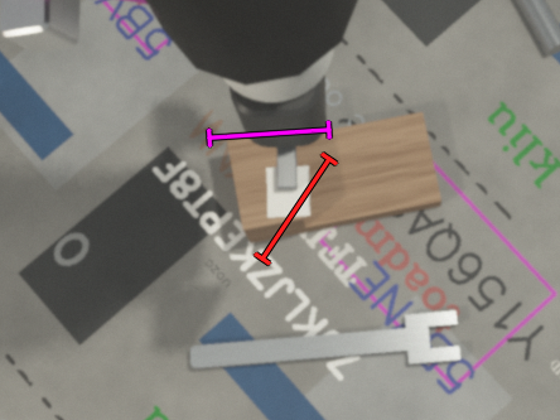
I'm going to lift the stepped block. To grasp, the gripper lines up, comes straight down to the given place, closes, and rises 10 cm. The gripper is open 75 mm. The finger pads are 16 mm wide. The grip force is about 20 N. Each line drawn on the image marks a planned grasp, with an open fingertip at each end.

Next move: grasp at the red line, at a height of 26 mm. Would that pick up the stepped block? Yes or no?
No
